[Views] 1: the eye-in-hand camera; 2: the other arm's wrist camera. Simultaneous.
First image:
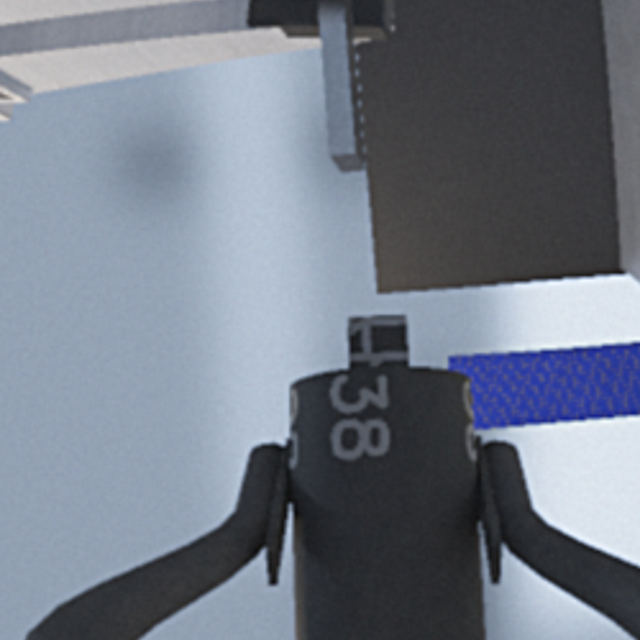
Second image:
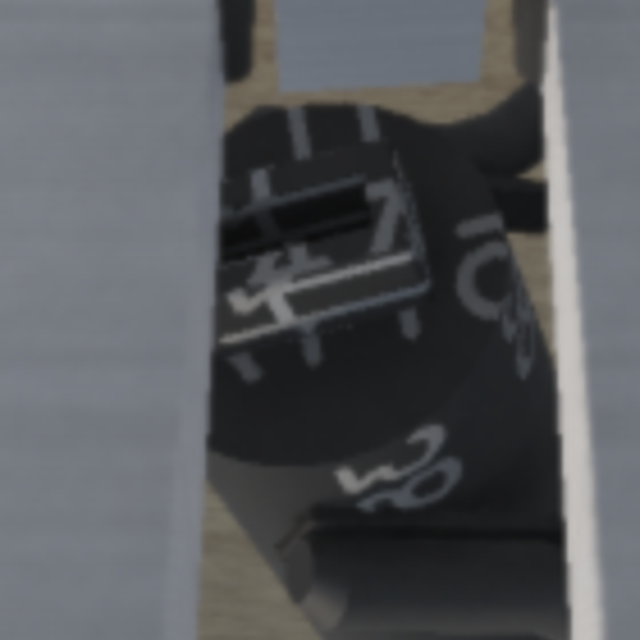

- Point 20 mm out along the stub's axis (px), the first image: (359, 302)
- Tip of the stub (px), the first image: (348, 163)
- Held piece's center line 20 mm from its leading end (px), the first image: (383, 466)
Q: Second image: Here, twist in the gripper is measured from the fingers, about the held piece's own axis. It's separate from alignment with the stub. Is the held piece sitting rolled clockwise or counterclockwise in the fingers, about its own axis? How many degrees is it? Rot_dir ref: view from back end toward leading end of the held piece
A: 0 degrees
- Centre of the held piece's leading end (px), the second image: (281, 221)
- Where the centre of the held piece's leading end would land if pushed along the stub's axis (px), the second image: (273, 38)
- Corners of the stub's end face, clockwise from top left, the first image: (329, 155), (355, 152), (365, 170), (341, 173)
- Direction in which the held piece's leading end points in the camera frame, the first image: [-0.04, -0.92, 0.39]
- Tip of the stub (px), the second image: (376, 57)
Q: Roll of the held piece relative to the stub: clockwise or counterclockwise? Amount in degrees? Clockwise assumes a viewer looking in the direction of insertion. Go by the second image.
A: 6 degrees clockwise
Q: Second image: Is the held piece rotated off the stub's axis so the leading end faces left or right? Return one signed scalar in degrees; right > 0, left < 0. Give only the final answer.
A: -12
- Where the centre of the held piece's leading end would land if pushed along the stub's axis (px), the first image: (364, 170)
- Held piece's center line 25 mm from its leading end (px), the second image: (360, 370)
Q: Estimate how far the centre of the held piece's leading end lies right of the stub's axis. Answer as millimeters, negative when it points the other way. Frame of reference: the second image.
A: -5.9
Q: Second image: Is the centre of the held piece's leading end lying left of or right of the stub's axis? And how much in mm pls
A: 5.9 mm left
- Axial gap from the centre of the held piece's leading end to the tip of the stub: 23.8 mm
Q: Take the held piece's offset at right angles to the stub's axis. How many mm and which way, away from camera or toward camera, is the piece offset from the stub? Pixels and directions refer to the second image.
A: 1.4 mm away from the camera.
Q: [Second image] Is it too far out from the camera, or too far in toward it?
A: Too far out from the camera, 1.4 mm.
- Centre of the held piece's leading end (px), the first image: (377, 329)
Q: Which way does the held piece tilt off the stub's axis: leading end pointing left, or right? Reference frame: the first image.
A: Right
